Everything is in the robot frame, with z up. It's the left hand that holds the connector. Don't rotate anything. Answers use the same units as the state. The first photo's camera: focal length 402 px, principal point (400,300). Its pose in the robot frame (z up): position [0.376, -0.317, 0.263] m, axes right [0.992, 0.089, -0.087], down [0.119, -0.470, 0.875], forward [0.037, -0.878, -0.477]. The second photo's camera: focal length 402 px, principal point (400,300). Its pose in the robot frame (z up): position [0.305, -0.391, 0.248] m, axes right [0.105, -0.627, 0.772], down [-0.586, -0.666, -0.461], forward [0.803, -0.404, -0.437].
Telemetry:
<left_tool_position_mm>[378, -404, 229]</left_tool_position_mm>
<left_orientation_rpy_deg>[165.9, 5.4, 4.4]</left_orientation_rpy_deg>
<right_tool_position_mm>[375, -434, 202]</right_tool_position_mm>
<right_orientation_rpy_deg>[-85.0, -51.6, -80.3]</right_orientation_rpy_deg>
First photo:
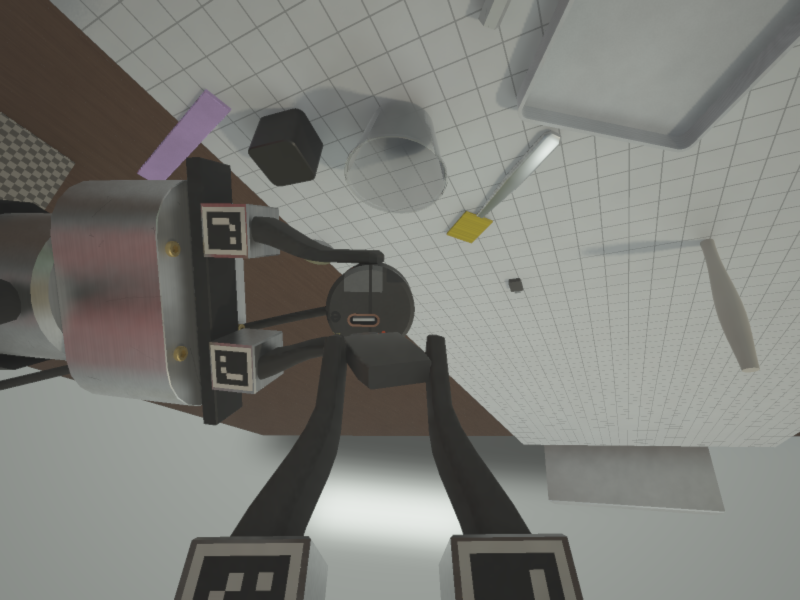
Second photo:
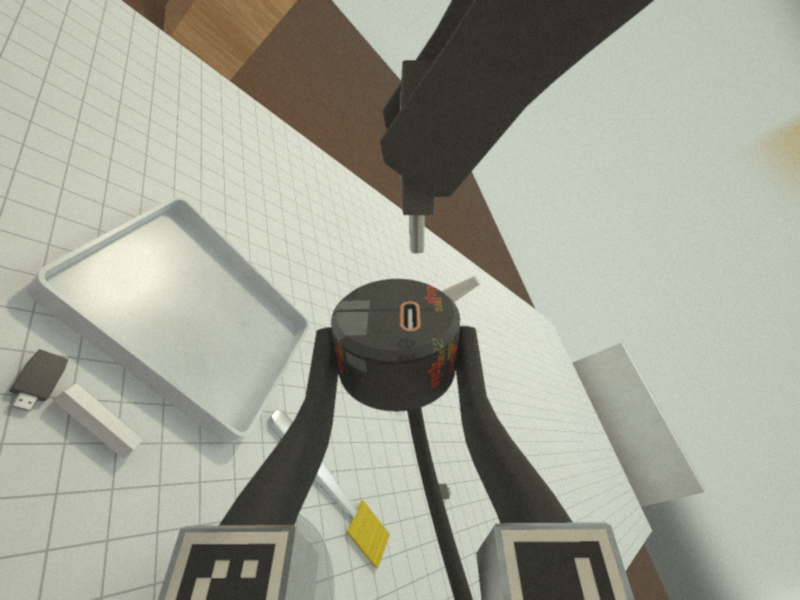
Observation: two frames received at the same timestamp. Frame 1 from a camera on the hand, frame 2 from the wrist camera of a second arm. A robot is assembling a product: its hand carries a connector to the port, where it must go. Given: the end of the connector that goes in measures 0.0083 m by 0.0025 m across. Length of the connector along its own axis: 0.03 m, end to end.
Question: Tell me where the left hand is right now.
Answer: [378, -404, 229]

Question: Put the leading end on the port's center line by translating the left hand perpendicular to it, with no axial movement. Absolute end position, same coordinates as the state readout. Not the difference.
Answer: [377, -403, 228]

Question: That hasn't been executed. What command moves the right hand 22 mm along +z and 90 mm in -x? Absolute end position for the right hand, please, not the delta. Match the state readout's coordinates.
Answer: [285, -434, 224]
